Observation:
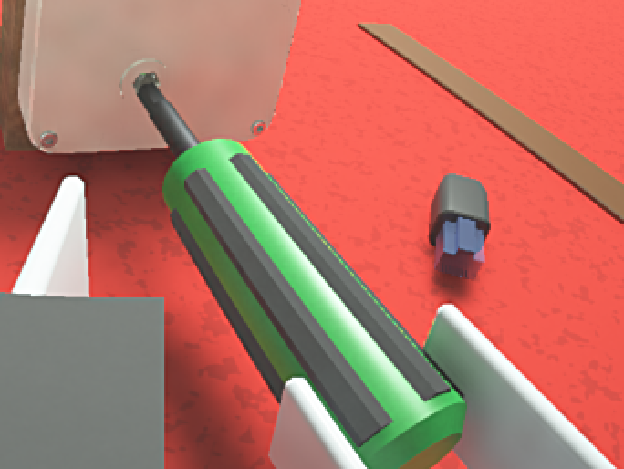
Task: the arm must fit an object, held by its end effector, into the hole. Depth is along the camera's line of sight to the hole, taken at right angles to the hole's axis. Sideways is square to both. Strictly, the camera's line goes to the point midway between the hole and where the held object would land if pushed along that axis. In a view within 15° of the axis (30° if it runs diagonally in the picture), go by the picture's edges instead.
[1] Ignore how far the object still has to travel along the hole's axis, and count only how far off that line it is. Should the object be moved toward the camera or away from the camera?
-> toward the camera
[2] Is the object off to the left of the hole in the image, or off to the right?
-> It's off to the left.
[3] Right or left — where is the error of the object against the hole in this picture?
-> Left
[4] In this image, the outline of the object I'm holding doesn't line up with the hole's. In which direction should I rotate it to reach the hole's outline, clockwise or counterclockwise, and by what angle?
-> Clockwise, 12°.
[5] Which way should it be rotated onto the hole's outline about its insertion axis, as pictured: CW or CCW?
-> CW
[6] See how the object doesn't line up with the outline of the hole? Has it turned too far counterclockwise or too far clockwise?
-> counterclockwise
